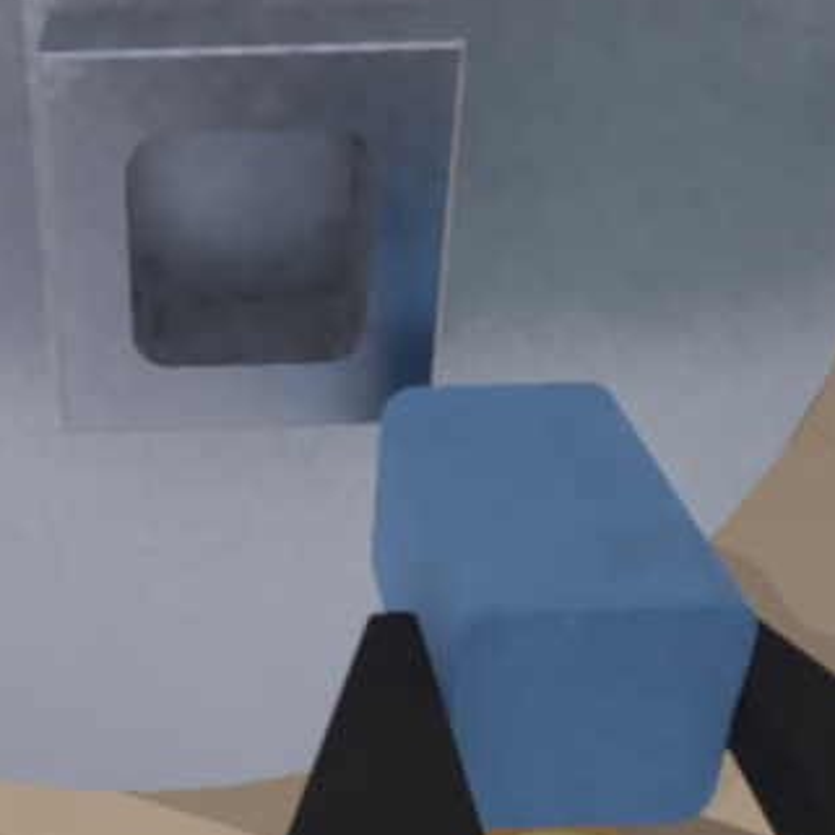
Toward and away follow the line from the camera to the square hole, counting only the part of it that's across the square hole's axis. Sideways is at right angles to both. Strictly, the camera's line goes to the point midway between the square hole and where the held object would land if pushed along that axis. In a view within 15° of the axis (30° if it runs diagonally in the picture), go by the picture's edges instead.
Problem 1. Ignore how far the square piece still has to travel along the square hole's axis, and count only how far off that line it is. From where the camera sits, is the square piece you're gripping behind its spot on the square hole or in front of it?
Behind
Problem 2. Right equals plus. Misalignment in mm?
11.9 mm
